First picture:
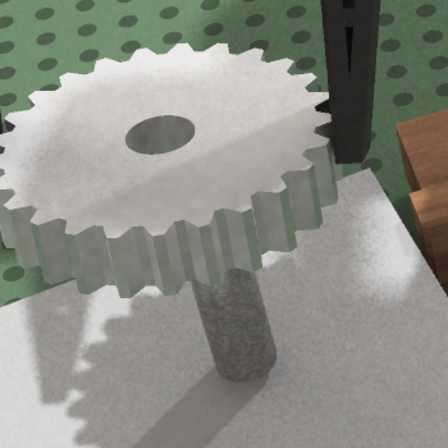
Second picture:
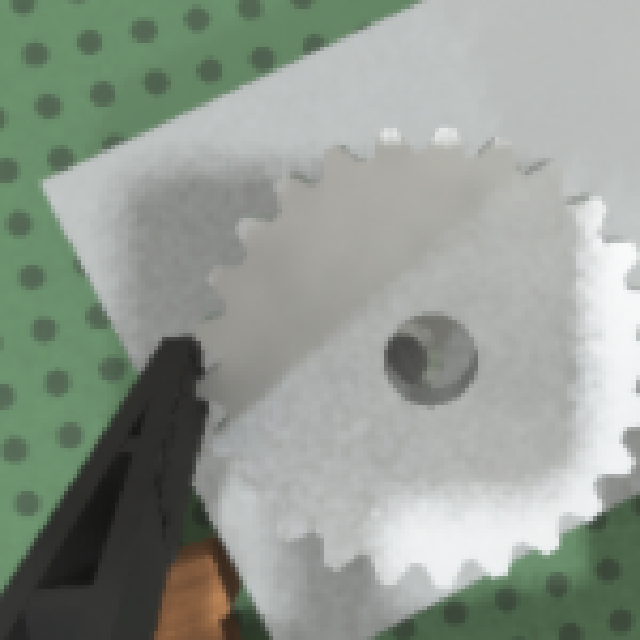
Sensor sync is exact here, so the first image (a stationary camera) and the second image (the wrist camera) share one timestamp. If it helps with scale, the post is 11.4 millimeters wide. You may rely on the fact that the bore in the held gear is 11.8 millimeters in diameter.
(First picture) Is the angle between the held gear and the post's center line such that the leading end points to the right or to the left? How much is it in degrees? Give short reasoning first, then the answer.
Leading end at (172, 192)
10 mm back along its center line: (162, 144)
If it were straight, that would be at (159, 149)
The difference has a component of 4.4 px to the right
At about 6.05 px/mm, that's 4.4 / 6.05 = 0.7 mm
Its back end leans asin(0.7 / 10) = 4° that way, so its leading end points to the left
So: left, 4 degrees
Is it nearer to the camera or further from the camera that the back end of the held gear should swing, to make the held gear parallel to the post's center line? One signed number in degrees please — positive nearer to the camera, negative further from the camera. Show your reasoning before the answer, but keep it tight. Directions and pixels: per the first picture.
If it were straight, the held gear would be seen about 49° from end-on
It's seen about 56° from end-on
Its back end leans 56 - 49 = 7° further from the camera, so its leading end points nearer to the camera
So: +7
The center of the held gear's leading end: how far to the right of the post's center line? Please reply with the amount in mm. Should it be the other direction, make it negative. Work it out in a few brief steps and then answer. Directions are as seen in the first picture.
Leading end at (172, 192), post at (204, 213)
Gap along the axis ≈ 7.1 mm
Pushed straight on, it lands at (180, 222)
Its miss has a component of 25.2 px to the left
Scale that way ≈ 5.88 px/mm
Offset = 25.2 / 5.88 = 4.3 mm
So: -4.3
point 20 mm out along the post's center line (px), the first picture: (179, 126)
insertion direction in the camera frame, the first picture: [0.12, 0.73, 0.67]
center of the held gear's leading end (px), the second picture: (430, 346)
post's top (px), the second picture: (401, 360)
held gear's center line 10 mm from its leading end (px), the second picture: (431, 357)
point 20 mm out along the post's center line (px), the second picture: (403, 364)
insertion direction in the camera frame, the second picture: [-0.12, 0.06, 0.99]
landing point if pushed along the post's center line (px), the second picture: (428, 345)
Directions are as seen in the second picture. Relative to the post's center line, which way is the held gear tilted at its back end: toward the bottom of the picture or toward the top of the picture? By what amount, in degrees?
down, 8 degrees
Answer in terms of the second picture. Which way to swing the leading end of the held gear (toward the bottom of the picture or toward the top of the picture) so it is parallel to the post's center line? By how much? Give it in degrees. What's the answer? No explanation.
down, 8 degrees
